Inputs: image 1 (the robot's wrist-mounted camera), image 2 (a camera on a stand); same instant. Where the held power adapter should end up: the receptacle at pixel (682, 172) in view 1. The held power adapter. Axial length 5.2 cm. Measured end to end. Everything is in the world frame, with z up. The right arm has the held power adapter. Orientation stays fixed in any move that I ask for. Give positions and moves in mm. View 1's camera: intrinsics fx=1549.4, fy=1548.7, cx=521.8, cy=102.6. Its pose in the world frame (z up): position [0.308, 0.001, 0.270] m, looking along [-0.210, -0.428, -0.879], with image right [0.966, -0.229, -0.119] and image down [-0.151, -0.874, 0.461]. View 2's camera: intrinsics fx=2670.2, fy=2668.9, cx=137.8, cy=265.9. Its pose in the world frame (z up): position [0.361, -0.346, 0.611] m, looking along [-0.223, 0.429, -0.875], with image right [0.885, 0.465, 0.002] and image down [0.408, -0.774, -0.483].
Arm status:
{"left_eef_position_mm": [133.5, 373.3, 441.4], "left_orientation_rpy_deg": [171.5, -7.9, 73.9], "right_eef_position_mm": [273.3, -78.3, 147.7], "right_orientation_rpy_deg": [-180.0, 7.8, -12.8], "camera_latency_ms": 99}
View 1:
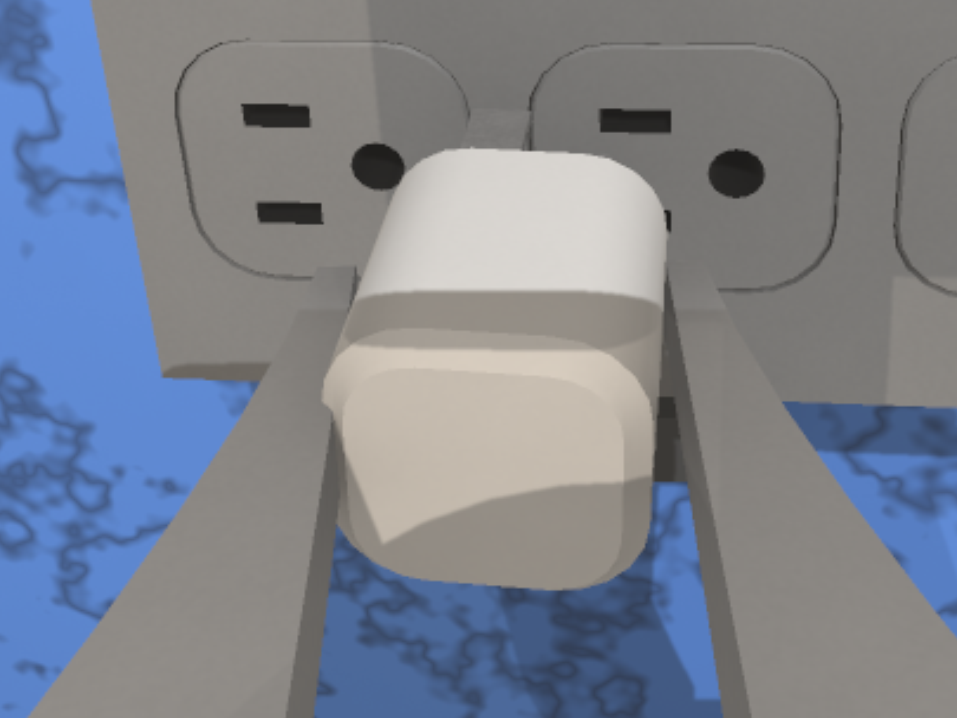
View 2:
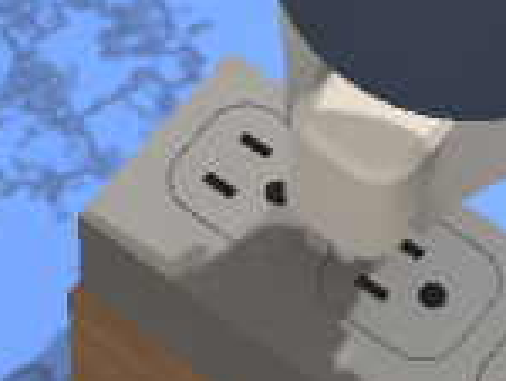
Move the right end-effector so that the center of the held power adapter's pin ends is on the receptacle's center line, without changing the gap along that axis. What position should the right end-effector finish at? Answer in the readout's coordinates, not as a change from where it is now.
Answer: [287.6, -81.6, 147.7]
